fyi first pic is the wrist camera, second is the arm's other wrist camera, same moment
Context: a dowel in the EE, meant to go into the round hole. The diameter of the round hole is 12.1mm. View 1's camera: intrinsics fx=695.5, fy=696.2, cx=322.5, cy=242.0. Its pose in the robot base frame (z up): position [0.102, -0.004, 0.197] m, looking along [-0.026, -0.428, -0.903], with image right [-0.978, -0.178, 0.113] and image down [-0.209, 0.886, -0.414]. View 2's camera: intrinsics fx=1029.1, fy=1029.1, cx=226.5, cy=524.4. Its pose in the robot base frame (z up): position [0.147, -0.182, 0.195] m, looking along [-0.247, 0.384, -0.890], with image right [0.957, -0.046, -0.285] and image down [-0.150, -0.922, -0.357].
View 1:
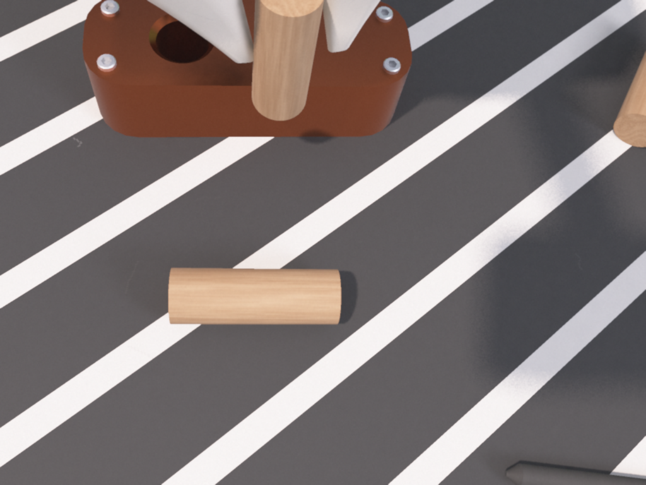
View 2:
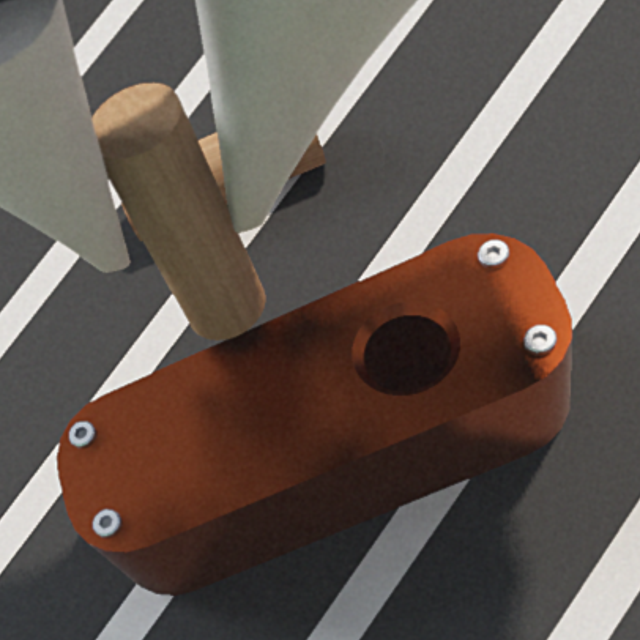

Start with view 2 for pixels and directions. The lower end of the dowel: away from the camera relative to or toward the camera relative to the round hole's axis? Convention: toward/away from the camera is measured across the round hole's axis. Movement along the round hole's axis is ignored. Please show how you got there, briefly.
View 2: bottom at [226, 306], round hole at [405, 347]
View 1: bottom at [279, 96], round hole at [182, 37]
Let g be the gap along the axis, d the offset away from view 2's camera, and s the offset to the right in view 2
s ≈ -21.2 mm
In view 2 it looks 12.9 mm out along the axis: 0.52 g + 0.84 d + 0.12 s = 12.9
In view 1 it looks -13.3 mm out along the axis: 0.65 g - 0.75 d + 0.08 s = -13.3
Solving: g = 2.0 mm, d = 17.2 mm
Answer: away

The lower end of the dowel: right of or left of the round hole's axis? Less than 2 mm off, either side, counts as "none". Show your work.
Bottom at [226, 306], round hole at [405, 347]
Gap along the axis ≈ 1.8 mm
Pushed straight in, it lands at [229, 313]
Its miss has a component of 150.1 px left
Scale that way ≈ 7.08 px/mm
Offset = 150.1 / 7.08 = 21.2 mm
Answer: left

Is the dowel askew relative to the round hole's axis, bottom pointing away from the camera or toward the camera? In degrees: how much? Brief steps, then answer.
If it were straight, the dowel would be seen about 37° from end-on
It's seen about 43° from end-on
Its top leans 43 - 37 = 6° away from the camera, so its bottom points toward the camera
Answer: 6° toward

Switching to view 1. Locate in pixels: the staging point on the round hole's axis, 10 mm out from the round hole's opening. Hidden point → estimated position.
[179, 5]

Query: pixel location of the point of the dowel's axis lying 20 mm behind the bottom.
[284, 41]

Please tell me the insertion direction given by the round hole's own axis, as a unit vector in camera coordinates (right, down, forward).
[-0.11, 0.41, 0.90]

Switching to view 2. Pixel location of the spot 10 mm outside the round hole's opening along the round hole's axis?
[395, 308]

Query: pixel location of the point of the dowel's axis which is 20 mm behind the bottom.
[179, 211]

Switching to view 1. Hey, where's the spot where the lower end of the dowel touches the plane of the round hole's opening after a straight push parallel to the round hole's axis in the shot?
[278, 101]
